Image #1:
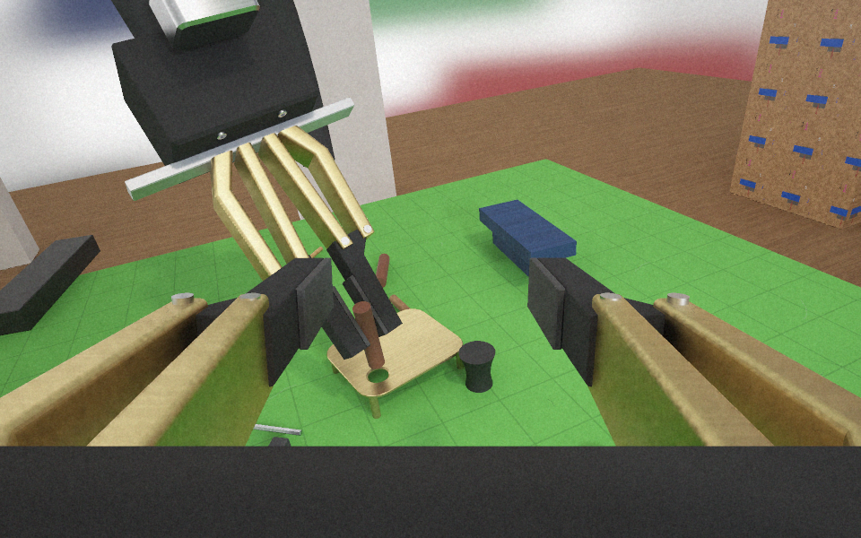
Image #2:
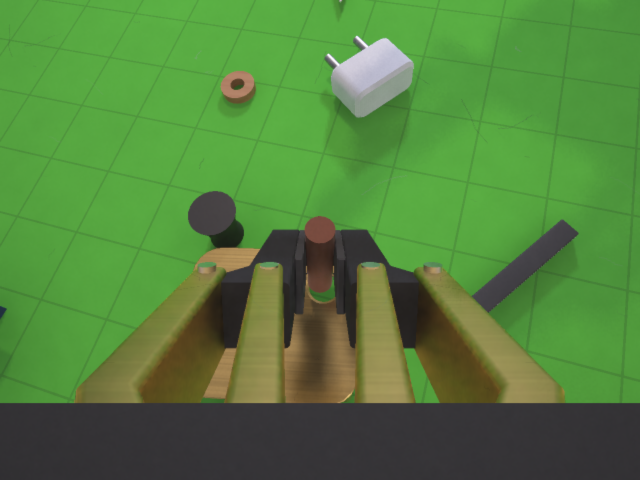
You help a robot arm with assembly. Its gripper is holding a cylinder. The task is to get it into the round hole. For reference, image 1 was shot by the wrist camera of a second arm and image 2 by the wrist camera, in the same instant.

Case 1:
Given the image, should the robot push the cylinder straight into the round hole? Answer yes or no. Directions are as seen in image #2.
No. Swing the cylinder's upper end 6.8 degrees left and 2.8 degrees towards the camera, pivoting on its tip. Then guide it straight in.
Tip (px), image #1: [376, 362]
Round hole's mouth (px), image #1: [378, 374]
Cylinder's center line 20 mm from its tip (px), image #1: [369, 337]
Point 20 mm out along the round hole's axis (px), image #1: [372, 347]
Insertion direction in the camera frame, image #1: [0.10, 0.87, 0.49]
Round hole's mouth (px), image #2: [323, 286]
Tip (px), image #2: [319, 281]
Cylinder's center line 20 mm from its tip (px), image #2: [319, 259]
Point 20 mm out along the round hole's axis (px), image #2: [318, 271]
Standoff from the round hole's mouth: 8 mm
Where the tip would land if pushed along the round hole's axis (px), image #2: [322, 287]
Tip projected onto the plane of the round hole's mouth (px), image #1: [378, 373]
